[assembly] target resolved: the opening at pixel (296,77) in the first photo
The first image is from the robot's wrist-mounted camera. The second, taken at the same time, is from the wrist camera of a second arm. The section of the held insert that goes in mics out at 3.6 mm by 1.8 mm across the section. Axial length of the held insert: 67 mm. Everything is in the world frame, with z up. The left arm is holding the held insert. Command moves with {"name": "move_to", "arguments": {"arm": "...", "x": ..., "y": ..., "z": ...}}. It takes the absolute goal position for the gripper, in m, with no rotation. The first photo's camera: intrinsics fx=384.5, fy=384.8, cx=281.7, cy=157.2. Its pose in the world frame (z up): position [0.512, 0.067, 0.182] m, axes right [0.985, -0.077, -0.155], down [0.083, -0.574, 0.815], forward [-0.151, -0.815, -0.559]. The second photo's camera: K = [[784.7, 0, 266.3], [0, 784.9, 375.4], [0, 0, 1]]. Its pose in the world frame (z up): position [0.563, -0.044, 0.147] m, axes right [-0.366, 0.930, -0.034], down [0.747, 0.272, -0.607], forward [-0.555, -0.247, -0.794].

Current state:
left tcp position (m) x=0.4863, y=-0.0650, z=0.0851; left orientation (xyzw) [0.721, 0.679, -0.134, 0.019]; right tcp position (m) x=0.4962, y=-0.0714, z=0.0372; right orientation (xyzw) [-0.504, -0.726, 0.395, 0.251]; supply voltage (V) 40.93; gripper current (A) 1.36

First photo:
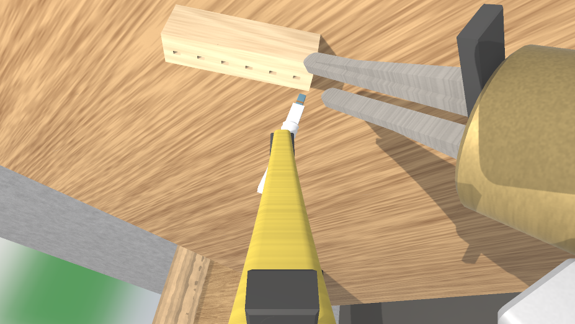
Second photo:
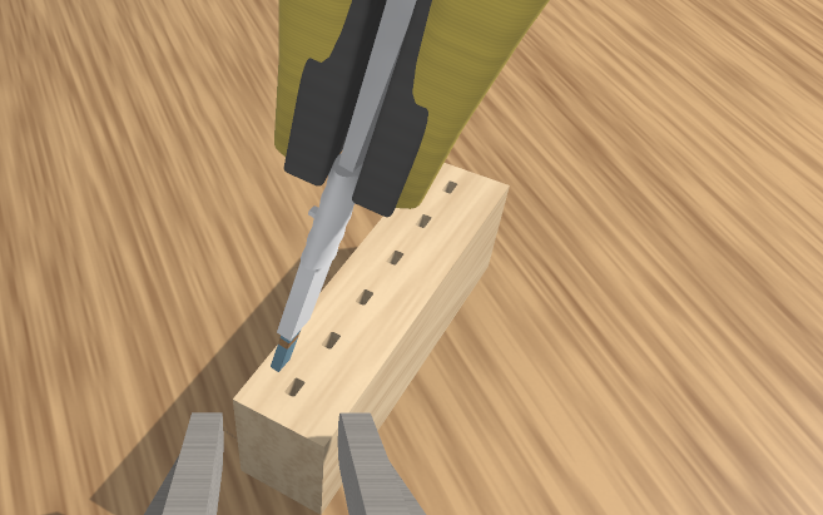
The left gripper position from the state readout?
x=0.4863, y=-0.0650, z=0.0851
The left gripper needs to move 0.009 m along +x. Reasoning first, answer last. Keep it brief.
Now at x=0.4863, y=-0.0650, z=0.0851
Move by x=0.0090, y=0.0000, z=0.0000
x: 0.4863 + 0.0090 = 0.4953
y: -0.0650 + 0.0000 = -0.0650
z: 0.0851 + 0.0000 = 0.0851
Answer: {"name": "move_to", "arguments": {"arm": "left", "x": 0.4953, "y": -0.0650, "z": 0.0851}}
